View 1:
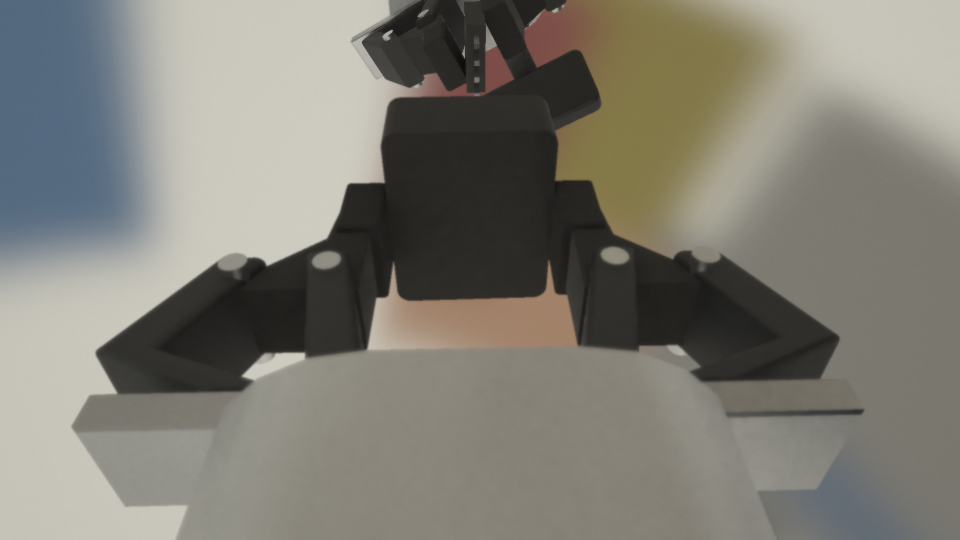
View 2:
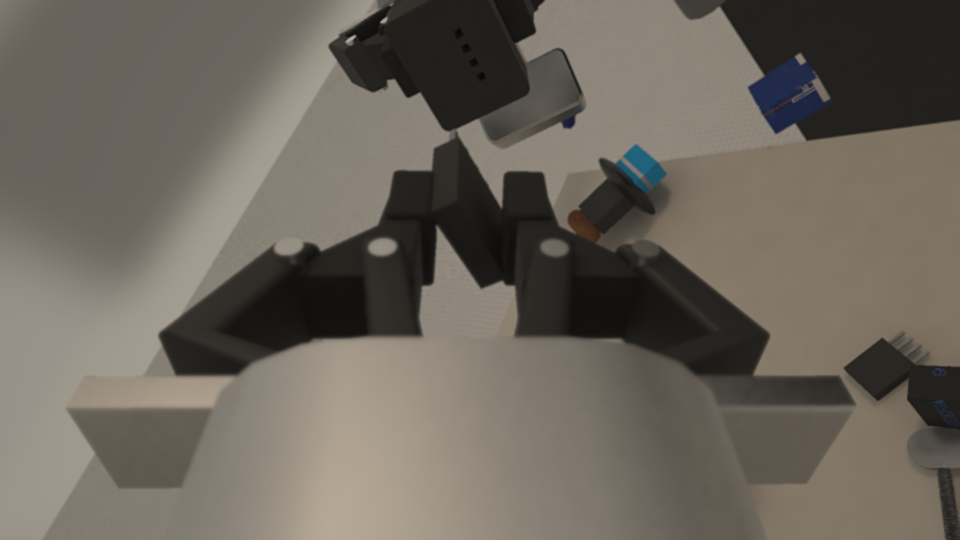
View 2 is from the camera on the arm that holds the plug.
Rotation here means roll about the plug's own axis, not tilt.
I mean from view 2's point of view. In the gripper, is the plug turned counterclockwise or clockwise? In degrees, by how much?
28.0° counterclockwise
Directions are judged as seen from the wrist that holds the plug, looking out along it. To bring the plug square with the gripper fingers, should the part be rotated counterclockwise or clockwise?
clockwise
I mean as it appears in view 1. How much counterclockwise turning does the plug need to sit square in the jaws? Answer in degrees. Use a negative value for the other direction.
28.0
